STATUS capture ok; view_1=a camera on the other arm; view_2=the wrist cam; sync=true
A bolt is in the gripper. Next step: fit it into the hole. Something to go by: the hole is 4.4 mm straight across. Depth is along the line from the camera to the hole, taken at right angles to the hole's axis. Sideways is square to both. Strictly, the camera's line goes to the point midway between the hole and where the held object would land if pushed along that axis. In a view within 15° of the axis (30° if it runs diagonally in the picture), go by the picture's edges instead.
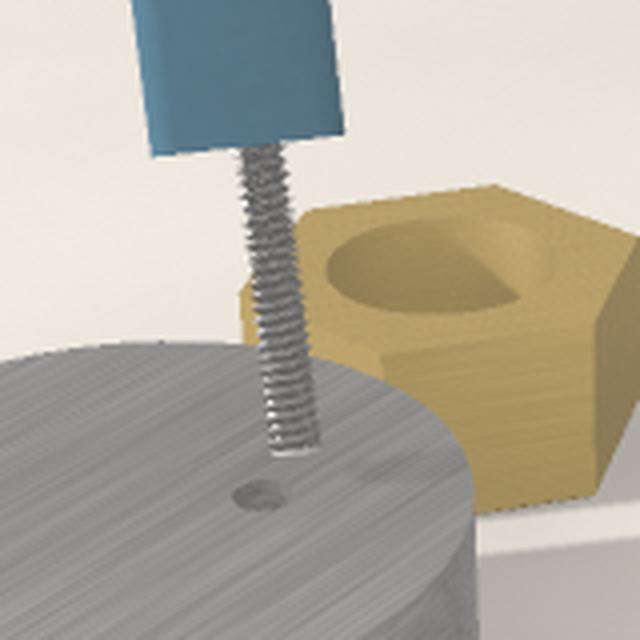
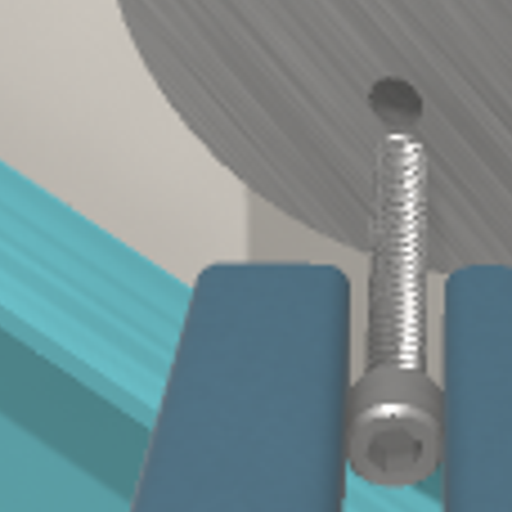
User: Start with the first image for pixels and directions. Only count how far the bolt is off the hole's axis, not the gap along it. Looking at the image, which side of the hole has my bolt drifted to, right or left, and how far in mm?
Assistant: Right, 2.6 mm
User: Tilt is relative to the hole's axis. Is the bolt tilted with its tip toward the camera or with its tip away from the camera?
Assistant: It's tilted 20° with its tip toward the camera.
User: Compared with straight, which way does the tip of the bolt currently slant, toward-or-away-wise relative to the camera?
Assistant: Toward the camera
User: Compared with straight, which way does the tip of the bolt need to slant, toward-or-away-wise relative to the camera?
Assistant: Away from the camera
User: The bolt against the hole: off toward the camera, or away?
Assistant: away
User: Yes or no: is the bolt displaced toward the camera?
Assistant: No
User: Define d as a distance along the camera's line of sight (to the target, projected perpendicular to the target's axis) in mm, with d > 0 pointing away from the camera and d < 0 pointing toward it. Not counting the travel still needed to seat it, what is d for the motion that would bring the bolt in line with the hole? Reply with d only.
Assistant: -1.3
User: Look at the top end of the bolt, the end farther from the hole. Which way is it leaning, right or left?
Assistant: Left
